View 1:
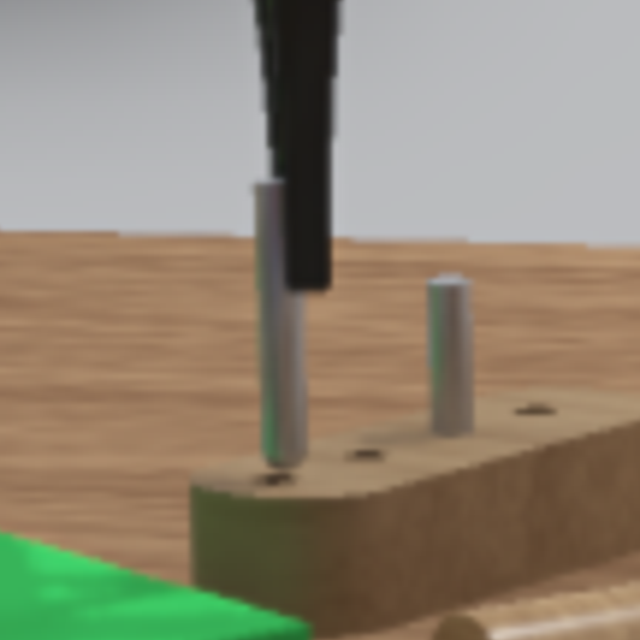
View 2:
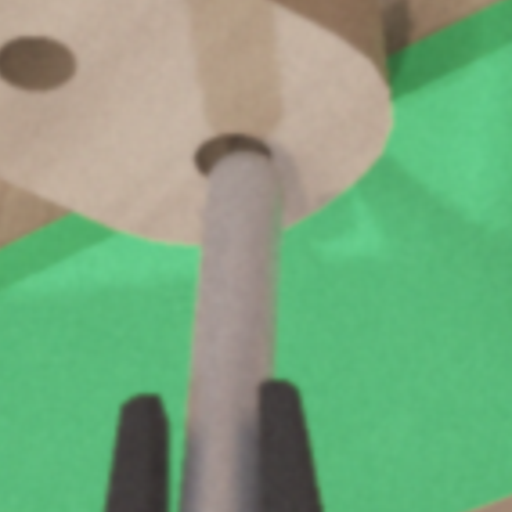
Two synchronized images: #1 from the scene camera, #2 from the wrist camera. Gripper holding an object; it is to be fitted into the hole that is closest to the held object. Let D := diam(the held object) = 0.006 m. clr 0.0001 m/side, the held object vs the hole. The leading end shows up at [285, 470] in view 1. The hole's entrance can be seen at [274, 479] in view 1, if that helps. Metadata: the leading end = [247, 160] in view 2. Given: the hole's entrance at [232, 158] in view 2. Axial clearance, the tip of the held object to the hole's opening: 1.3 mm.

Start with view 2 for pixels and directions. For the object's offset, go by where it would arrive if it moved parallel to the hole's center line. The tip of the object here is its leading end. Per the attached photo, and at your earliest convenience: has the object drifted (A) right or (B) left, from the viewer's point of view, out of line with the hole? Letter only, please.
A

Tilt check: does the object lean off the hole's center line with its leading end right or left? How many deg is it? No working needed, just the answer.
4° right

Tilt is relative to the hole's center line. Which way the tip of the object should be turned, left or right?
It should be turned to the left.

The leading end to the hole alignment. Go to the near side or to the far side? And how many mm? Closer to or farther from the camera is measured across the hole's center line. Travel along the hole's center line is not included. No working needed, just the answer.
1.4 mm to the far side

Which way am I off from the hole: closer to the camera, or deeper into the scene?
Closer to the camera.
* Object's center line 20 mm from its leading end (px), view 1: [280, 313]
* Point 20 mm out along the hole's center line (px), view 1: [271, 324]
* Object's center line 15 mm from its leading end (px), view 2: [235, 326]
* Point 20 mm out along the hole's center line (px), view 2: [237, 382]
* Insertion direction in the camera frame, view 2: [-0.03, -0.66, 0.75]
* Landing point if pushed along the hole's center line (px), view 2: [247, 147]
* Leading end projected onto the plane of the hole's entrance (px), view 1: [286, 481]

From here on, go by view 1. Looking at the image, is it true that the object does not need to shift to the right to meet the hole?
Yes
